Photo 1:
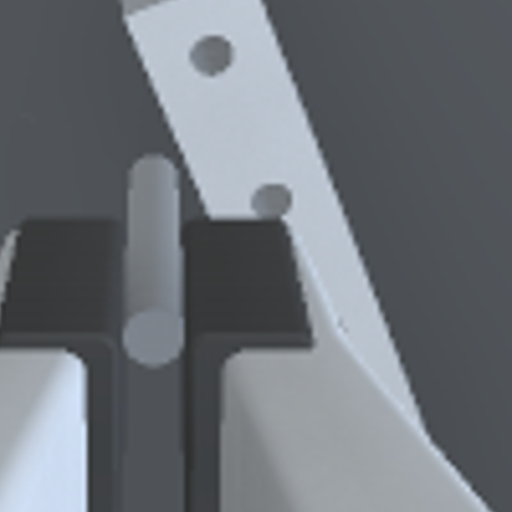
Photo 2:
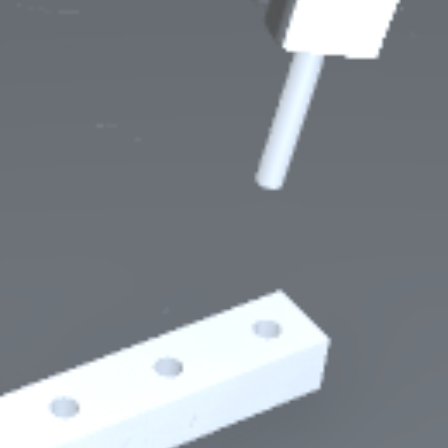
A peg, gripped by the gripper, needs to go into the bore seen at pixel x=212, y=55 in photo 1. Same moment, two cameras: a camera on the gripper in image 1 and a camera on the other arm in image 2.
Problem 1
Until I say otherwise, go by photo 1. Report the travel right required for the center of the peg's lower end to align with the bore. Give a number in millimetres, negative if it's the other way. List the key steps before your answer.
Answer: Tip at (153, 177), bore at (212, 55)
Gap along the axis ≈ 32.4 mm
Pushed straight in, it lands at (136, 63)
Its miss has a component of 76.1 px left
Scale that way ≈ 7.25 px/mm
Offset = 76.1 / 7.25 = 10.5 mm
So: +10.5

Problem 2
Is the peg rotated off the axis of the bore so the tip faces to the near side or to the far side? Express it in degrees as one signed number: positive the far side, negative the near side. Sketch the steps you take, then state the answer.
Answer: Tip at (153, 177)
30 mm back along its center line: (153, 272)
If it were straight, that would be at (175, 318)
The difference has a component of 46.3 px to the near side
At about 8.06 px/mm, that's 46.3 / 8.06 = 5.7 mm
Its rear end leans asin(5.7 / 30) = 11° that way, so its tip points to the far side
So: +11

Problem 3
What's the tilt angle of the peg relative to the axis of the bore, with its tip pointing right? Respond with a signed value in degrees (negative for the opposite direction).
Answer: +2

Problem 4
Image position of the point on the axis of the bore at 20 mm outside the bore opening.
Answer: (229, 121)

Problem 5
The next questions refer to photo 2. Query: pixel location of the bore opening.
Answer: (267, 329)

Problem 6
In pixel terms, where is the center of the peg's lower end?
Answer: (268, 181)

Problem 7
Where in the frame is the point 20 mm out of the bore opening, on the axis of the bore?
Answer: (278, 259)

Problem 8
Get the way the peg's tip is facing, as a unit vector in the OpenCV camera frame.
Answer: [-0.16, 0.76, 0.63]

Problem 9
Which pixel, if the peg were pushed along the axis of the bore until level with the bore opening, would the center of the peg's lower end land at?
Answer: (252, 297)
